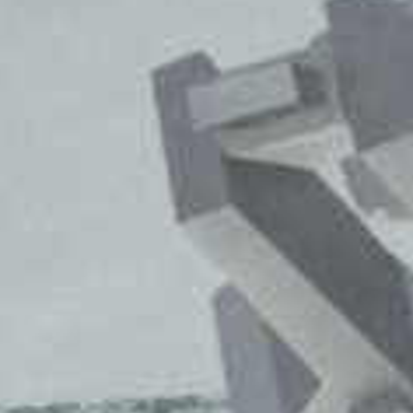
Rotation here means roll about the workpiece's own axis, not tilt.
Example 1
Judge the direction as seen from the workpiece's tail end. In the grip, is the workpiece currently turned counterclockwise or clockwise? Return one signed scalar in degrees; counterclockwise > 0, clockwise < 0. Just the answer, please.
6
